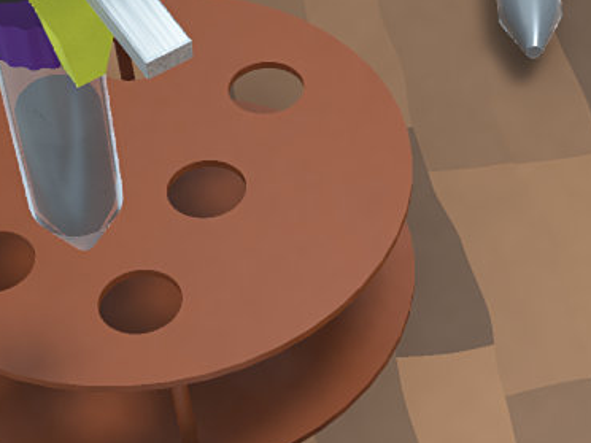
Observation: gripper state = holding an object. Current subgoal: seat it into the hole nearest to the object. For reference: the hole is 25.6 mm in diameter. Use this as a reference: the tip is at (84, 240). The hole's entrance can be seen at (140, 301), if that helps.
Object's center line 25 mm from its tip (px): (74, 191)
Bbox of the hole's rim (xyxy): [97, 269, 182, 334]
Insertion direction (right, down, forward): [-0.01, 0.62, 0.79]
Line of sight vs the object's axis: 32.1°
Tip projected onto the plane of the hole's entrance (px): (109, 340)
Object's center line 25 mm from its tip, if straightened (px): (68, 178)

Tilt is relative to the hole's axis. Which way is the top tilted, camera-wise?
Toward the camera.

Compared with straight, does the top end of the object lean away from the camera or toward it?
toward

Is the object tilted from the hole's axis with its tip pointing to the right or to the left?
Left

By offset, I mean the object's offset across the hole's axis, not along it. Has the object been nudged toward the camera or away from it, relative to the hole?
Toward it

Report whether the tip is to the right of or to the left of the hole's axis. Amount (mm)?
12 mm left
